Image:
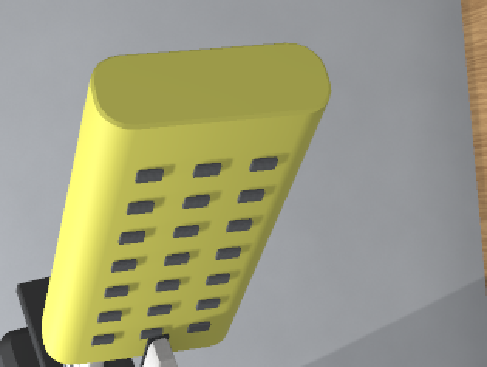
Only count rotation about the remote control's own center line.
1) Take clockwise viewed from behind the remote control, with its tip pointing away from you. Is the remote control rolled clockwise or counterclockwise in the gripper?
Counterclockwise

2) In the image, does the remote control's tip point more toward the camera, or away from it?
Toward

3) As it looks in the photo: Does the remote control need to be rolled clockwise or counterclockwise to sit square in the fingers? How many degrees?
Counterclockwise, 7.2°

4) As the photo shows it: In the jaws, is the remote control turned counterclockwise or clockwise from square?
Clockwise
